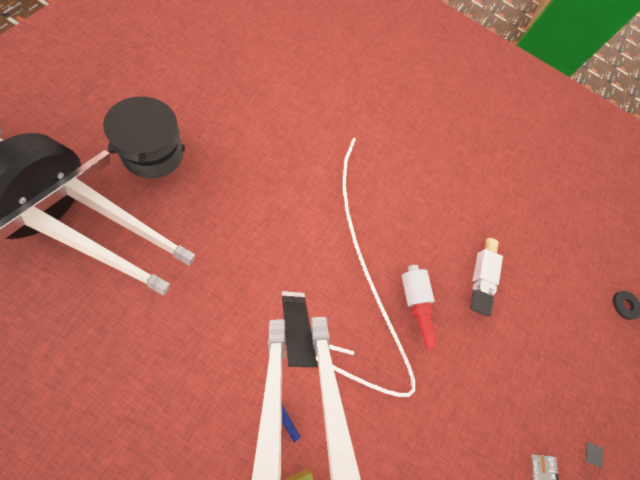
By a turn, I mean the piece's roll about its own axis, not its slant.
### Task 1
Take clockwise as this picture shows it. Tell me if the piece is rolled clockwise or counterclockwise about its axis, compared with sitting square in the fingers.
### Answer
Clockwise
